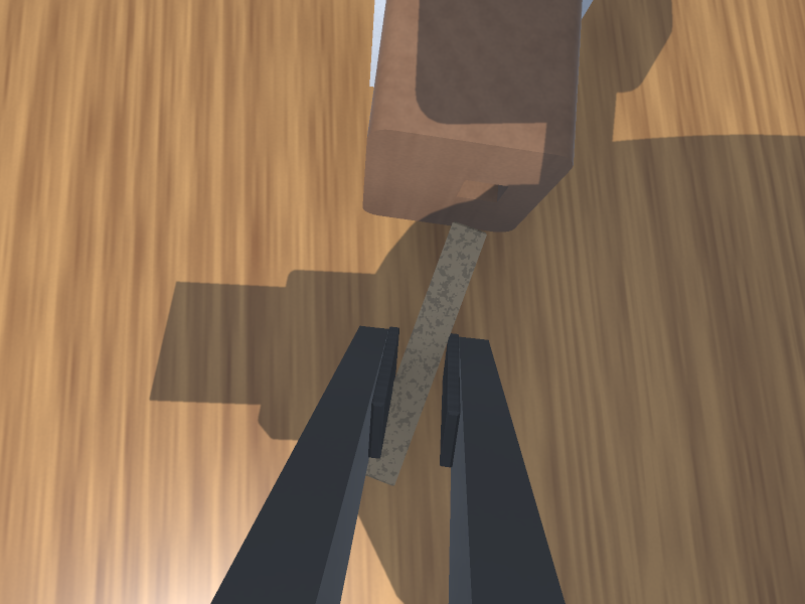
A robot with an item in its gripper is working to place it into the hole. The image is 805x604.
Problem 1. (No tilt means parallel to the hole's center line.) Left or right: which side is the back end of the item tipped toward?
Left
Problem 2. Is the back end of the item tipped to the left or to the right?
left
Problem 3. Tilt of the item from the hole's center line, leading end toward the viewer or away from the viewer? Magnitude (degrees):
Toward, 9°
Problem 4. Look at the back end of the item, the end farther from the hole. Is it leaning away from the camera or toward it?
Away
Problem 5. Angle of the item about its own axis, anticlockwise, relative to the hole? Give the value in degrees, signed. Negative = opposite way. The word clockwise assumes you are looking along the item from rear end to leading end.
+7
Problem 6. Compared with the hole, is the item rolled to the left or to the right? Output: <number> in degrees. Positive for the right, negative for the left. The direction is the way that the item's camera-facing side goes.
-7
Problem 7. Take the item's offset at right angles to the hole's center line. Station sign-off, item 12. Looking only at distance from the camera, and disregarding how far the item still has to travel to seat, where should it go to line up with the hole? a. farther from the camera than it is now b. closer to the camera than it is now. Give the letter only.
b
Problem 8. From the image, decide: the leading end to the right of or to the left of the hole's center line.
Left
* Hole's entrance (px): (481, 191)
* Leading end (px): (469, 229)
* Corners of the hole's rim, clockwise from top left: (465, 179), (508, 186), (496, 202), (456, 196)
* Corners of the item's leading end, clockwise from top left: (455, 221), (485, 232), (482, 237), (453, 227)
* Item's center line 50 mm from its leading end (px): (393, 435)
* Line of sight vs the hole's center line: 67°
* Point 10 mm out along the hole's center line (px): (477, 236)
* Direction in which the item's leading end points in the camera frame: [0.35, -0.94, 0.01]
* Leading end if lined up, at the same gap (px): (479, 215)
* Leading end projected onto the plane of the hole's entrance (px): (471, 207)
